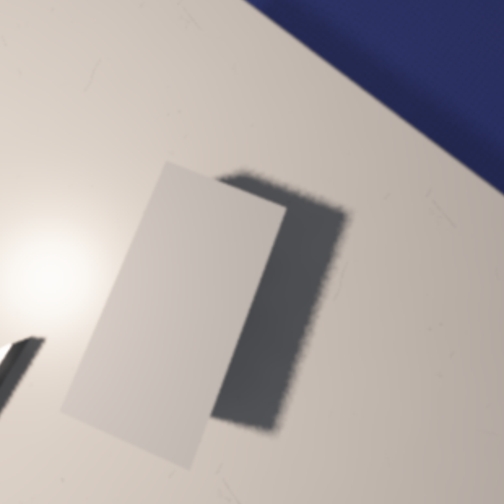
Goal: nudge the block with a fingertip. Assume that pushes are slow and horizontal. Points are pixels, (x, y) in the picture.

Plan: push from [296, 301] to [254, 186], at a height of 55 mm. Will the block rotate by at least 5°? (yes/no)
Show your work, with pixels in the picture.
In the picture, it goes mostly up.
The center of mass is at [181, 300].
The push's line passes right of the center of mass.
Pushing up, right of the center of mass, turns it counterclockwise.
Answer: yes
